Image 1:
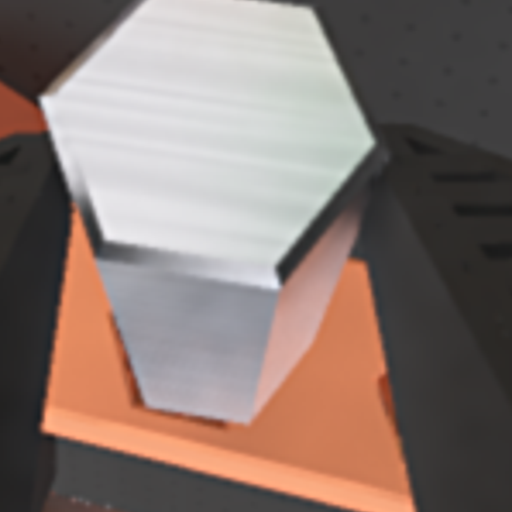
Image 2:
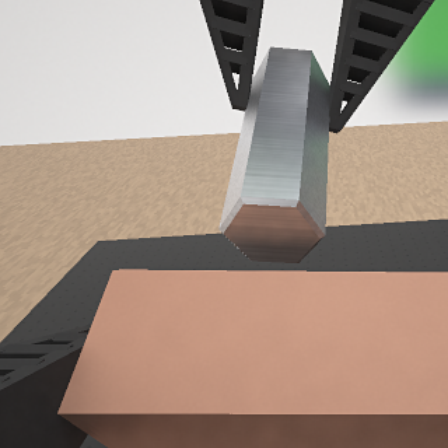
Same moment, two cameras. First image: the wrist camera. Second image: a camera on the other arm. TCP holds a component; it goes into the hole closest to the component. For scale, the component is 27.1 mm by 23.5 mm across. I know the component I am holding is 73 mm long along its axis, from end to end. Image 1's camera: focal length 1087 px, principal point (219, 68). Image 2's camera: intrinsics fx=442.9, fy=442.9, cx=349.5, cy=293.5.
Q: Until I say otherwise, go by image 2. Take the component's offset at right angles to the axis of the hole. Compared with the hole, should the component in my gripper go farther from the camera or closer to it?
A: It should go farther from the camera.
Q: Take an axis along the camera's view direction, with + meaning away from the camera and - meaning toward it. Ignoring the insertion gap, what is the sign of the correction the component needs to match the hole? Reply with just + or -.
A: +
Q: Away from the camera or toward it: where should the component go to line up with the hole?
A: Away from it
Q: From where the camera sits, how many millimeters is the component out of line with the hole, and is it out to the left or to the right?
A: 2.1 mm, to the right
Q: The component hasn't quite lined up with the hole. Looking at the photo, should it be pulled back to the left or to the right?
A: It should be pulled back to the left.
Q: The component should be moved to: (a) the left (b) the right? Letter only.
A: a
